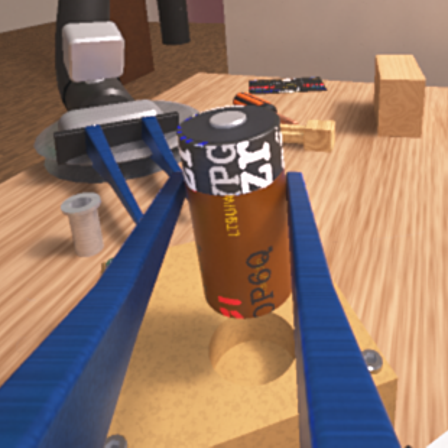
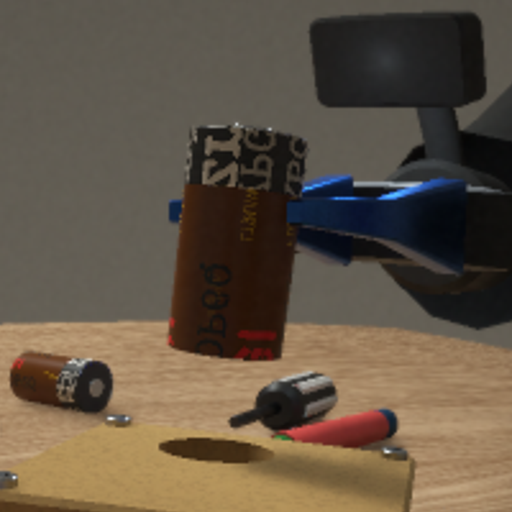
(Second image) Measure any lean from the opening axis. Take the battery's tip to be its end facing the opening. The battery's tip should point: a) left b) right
b
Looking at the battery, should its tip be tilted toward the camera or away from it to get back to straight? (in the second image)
toward
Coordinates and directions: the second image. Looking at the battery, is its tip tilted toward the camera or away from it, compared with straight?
away
